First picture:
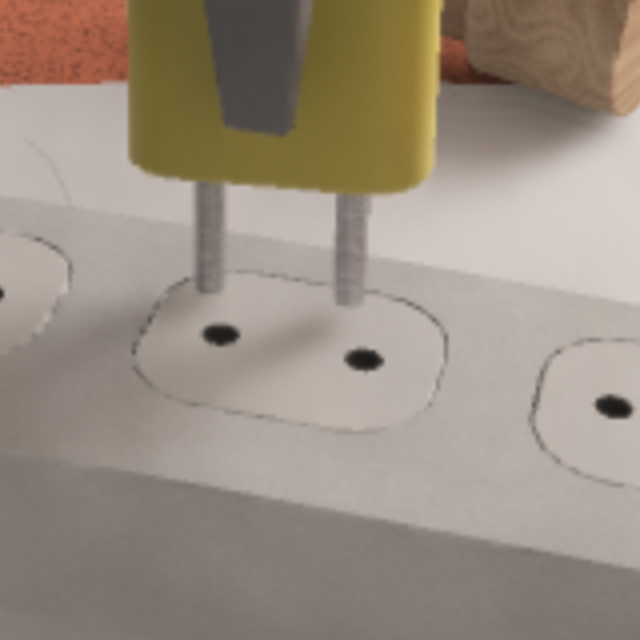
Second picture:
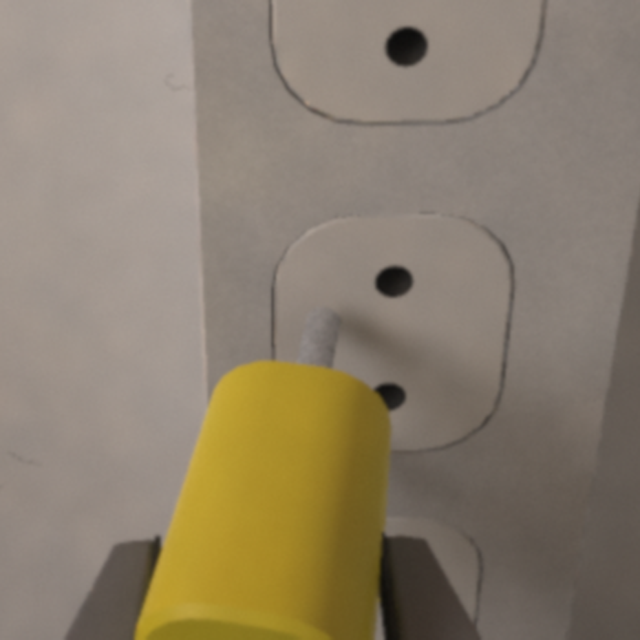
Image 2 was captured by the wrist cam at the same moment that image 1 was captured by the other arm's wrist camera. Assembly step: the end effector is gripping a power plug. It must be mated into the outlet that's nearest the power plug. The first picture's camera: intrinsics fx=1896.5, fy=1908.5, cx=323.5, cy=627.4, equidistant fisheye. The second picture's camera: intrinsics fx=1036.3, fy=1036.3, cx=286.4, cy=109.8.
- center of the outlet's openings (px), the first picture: [291, 346]
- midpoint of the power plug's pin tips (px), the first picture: [279, 296]
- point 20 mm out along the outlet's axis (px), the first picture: [299, 214]
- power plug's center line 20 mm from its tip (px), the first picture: [281, 152]
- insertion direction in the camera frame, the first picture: [-0.06, 0.72, 0.69]
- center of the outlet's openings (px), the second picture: [390, 341]
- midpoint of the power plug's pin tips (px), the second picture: [323, 371]
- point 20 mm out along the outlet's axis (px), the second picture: [410, 449]
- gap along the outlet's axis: 1.3 mm
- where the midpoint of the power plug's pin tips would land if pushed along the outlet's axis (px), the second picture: [323, 365]
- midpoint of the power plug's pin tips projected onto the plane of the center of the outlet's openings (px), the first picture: [278, 304]

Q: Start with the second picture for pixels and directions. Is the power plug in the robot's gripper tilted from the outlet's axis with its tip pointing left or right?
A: right

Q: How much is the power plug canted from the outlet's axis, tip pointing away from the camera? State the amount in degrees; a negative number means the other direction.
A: -3

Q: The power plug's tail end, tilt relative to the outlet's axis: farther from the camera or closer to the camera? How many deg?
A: farther, 3°

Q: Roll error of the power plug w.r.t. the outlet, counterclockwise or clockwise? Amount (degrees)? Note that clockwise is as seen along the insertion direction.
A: 0°

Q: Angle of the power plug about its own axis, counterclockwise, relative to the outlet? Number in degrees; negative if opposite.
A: 0

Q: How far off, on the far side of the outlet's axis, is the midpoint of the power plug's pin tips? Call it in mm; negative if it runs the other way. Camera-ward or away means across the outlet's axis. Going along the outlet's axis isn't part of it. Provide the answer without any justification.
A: 2.7

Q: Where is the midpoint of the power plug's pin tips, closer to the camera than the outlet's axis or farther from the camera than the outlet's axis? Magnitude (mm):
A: farther, 2.7 mm
